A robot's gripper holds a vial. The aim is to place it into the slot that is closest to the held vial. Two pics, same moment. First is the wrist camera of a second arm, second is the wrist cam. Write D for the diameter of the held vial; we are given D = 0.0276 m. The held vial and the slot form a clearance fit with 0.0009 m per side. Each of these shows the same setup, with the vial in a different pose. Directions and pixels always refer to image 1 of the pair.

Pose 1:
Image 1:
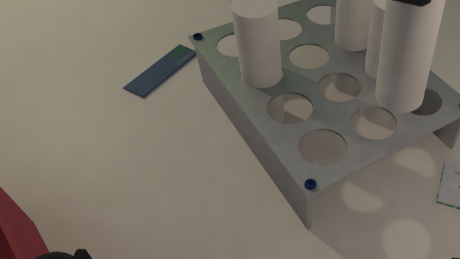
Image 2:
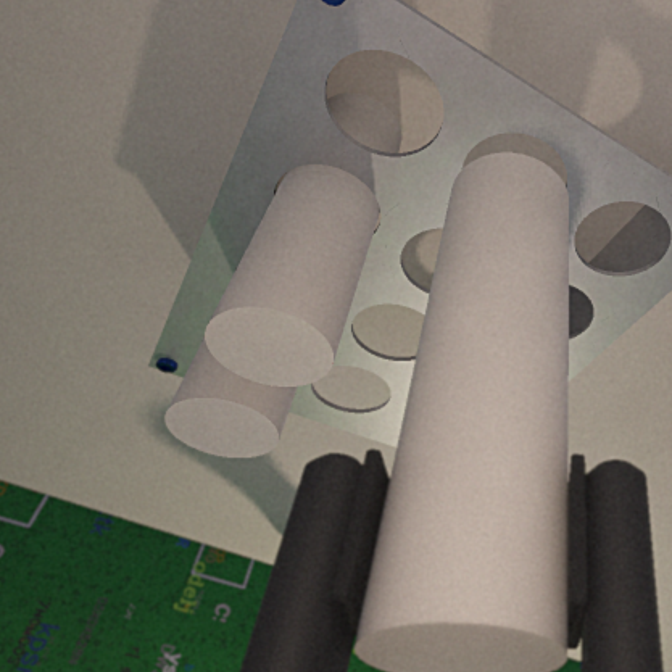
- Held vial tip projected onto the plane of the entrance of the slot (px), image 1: [392, 128]
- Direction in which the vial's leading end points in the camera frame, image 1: [-0.02, 0.67, 0.74]

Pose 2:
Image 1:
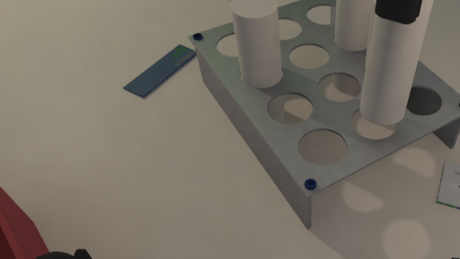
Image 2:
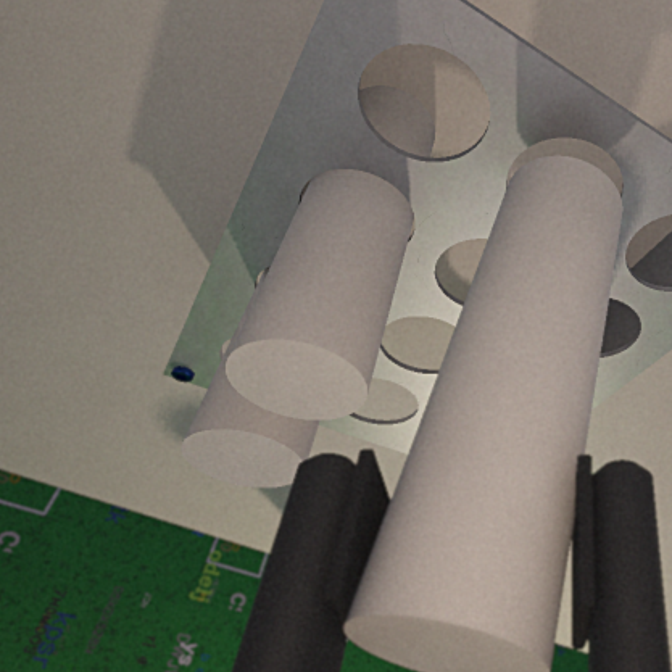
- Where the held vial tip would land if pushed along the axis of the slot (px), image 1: [379, 123]
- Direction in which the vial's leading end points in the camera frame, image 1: [-0.10, 0.74, 0.66]
